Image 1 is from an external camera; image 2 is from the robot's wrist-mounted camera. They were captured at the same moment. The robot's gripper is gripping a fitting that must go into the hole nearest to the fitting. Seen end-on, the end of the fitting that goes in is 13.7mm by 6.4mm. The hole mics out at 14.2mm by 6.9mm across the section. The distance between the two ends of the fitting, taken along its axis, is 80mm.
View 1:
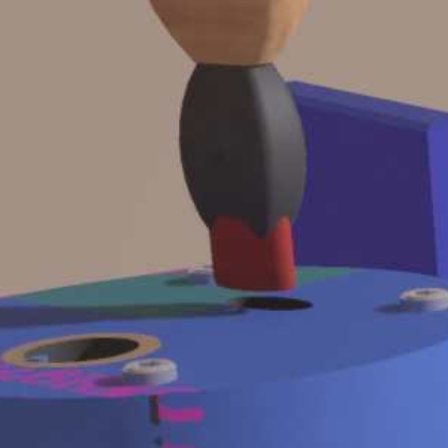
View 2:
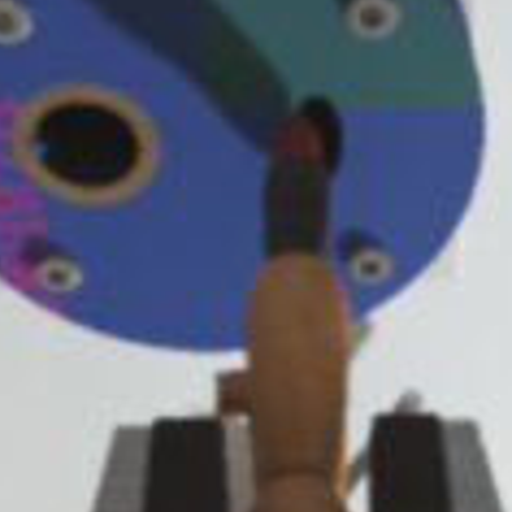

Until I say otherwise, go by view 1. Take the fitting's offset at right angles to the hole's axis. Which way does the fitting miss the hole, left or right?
left

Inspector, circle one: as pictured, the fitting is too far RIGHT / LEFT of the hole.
Left

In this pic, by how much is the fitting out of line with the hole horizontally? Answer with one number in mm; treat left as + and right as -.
+1.7 mm

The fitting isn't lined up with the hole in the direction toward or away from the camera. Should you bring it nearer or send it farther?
Farther

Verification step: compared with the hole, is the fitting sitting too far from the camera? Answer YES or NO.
NO

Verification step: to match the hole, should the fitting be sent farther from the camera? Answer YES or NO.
YES
